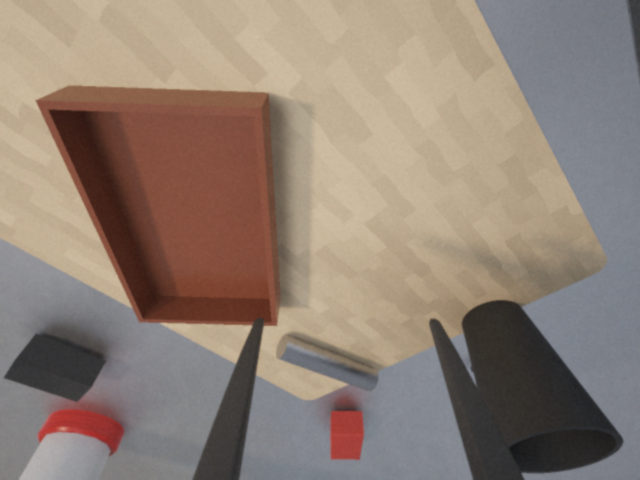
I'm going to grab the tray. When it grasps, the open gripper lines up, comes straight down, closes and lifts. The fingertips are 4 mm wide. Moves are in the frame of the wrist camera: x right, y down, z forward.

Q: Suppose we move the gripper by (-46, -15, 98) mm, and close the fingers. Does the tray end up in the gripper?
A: Yes.

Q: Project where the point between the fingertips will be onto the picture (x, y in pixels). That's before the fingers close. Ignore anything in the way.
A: (269, 266)

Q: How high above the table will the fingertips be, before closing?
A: 11 mm

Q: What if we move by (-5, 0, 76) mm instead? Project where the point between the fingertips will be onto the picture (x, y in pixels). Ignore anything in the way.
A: (329, 292)

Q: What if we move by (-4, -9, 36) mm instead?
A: (332, 286)

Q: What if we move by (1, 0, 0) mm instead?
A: (347, 320)

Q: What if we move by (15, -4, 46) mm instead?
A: (367, 293)

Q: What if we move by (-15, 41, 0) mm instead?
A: (311, 418)

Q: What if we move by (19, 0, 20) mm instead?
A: (383, 310)

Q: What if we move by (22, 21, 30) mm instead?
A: (385, 347)

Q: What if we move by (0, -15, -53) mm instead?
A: (362, 310)
